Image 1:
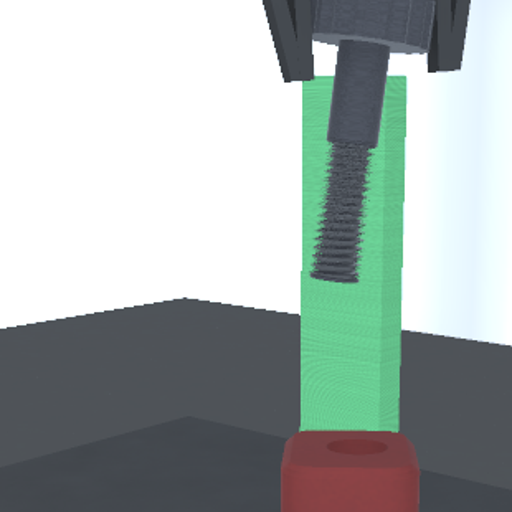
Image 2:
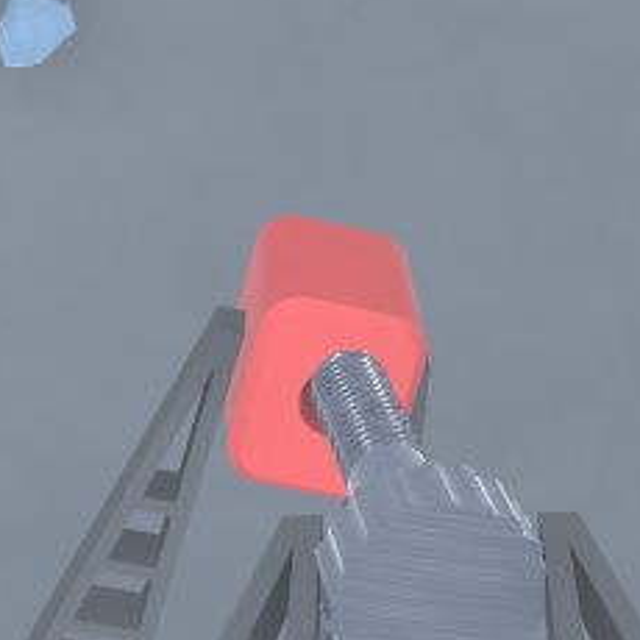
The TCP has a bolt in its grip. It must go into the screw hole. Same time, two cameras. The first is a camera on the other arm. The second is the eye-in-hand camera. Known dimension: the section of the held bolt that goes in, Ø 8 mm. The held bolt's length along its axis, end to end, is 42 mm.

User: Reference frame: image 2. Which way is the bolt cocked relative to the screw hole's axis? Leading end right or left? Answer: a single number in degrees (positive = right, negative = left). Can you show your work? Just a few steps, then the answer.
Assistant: Leading end at (348, 383)
30 mm back along its center line: (410, 530)
If it were straight, that would be at (369, 534)
The difference has a component of 40.8 px right
At about 11.34 px/mm, that's 40.8 / 11.34 = 3.6 mm
Its rear end leans asin(3.6 / 30) = 7° that way, so its leading end points left
Answer: -7

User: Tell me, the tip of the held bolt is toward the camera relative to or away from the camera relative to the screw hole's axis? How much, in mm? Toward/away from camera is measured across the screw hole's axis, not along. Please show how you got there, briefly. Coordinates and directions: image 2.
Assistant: Image 2: leading end at (348, 383), screw hole at (338, 402)
Image 1: leading end at (334, 279), screw hole at (357, 446)
Let g be the gap along the axis, d the offset away from image 2's camera, and s the offset to the right in image 2
s ≈ 1.4 mm
In image 2 it looks -1.7 mm out along the axis: 0.45 g + 0.89 d - 0.01 s = -1.7
In image 1 it looks 25.3 mm out along the axis: 0.97 g - 0.23 d + 0.1 s = 25.3
Solving: g = 22.8 mm, d = -13.4 mm
Answer: toward, 13.4 mm

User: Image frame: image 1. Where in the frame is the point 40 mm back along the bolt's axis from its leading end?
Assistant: (369, 8)

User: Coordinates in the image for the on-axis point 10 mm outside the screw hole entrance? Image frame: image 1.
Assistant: (358, 379)

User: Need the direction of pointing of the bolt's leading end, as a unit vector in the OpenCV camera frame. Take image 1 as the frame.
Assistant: [-0.13, 0.97, 0.18]

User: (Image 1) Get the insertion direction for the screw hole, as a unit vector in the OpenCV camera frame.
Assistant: [-0.01, 0.98, 0.21]

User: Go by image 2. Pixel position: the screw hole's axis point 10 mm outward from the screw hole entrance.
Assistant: (343, 443)

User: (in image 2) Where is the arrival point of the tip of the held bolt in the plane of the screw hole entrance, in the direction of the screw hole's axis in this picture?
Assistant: (335, 292)

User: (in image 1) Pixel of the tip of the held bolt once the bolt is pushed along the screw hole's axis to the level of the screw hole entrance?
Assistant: (332, 425)
